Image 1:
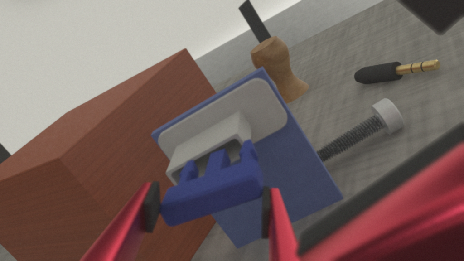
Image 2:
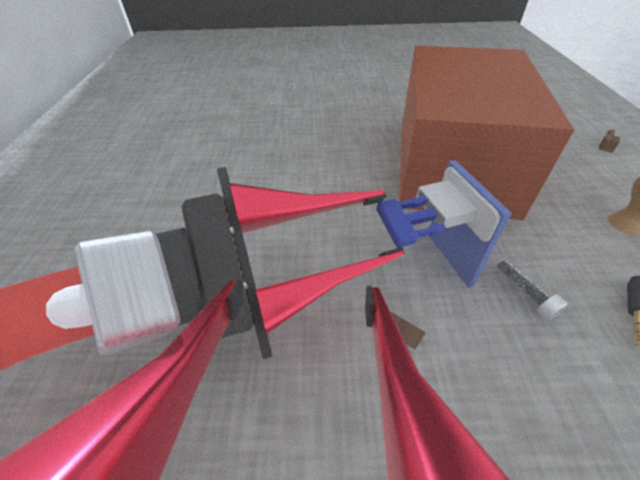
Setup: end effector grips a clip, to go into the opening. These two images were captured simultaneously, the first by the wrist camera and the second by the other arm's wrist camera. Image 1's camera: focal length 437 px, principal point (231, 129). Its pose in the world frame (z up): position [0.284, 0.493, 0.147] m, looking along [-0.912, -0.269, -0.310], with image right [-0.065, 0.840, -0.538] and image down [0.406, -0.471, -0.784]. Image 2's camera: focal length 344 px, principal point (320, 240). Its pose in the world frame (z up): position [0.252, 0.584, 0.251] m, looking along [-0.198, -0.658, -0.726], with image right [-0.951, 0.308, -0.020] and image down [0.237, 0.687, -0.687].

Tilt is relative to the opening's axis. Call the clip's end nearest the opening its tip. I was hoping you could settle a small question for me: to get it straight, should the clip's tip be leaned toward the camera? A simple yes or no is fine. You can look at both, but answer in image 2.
Yes
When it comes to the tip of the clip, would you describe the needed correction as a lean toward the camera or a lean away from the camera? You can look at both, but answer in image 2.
Toward
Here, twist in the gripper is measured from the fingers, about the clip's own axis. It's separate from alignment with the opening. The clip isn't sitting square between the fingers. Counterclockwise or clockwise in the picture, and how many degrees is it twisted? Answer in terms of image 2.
Counterclockwise, 24°
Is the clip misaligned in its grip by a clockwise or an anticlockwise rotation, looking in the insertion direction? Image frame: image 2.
Anticlockwise
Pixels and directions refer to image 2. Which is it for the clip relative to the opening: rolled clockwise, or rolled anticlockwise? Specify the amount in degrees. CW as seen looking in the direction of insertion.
9° clockwise
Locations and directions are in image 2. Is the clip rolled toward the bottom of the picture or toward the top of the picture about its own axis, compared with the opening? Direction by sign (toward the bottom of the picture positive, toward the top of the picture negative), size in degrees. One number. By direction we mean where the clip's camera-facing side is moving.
9
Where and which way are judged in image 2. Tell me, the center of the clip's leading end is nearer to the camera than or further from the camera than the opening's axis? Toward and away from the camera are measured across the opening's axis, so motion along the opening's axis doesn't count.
nearer
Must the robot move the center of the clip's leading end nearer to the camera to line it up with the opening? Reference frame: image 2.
no
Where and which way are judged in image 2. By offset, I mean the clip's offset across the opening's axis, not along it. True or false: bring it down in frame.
False
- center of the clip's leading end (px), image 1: (220, 156)
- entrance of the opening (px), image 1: (207, 163)
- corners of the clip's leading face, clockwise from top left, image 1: (186, 161), (250, 138), (256, 151), (192, 174)
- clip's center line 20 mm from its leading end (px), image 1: (215, 179)
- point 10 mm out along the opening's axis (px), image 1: (204, 174)
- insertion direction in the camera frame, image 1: [0.06, -0.41, 0.91]
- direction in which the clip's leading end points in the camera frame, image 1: [0.08, -0.36, 0.93]
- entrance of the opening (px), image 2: (430, 207)
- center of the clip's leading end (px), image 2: (434, 213)
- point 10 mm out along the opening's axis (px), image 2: (418, 210)
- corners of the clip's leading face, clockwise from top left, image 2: (425, 196), (446, 227), (442, 232), (423, 201)
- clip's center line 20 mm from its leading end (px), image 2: (409, 219)
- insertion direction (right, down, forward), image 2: [0.95, -0.24, 0.20]
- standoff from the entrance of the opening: 1 mm
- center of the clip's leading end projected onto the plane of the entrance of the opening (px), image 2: (435, 213)
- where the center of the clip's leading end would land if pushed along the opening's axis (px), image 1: (221, 155)
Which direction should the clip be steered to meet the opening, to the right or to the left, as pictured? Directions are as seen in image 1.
It should be steered to the left.
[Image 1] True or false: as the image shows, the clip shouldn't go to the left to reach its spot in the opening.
False
